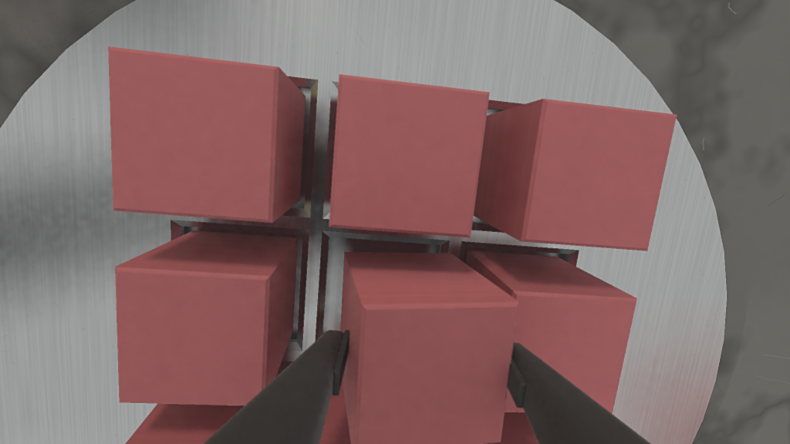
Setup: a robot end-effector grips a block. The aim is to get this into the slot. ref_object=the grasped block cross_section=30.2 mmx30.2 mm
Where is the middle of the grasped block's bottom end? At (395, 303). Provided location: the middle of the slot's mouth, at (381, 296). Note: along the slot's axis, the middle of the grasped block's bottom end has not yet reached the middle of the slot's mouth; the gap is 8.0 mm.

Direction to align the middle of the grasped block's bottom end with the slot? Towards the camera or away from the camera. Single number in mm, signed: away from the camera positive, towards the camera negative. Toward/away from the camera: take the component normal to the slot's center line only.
0.2
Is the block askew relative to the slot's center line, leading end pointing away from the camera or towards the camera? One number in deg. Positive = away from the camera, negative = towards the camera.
-1
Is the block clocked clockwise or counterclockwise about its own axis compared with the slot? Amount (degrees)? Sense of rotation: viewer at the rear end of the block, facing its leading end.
1° counterclockwise
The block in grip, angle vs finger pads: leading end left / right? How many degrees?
12° left
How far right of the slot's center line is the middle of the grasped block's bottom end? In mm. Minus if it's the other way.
3.5
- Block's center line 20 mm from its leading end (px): (413, 336)
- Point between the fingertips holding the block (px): (423, 344)
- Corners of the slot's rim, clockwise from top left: (328, 238), (442, 246), (429, 350), (321, 345)
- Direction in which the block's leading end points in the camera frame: [-0.21, -0.18, 0.96]
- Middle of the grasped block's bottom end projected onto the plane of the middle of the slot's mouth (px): (392, 293)
